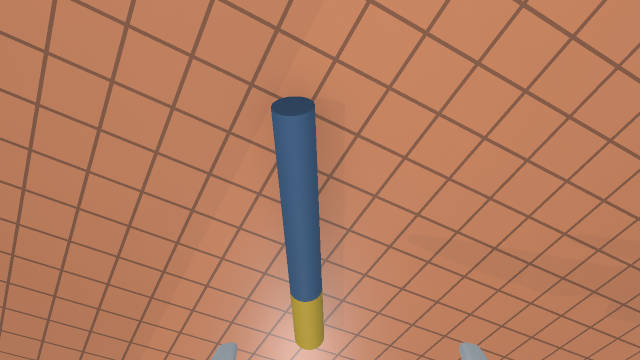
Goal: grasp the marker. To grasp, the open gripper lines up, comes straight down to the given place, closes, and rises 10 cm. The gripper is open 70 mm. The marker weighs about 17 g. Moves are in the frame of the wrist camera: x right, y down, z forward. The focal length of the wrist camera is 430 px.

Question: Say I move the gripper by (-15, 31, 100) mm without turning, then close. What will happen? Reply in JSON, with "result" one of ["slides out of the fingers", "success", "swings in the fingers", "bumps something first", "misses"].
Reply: {"result": "success"}
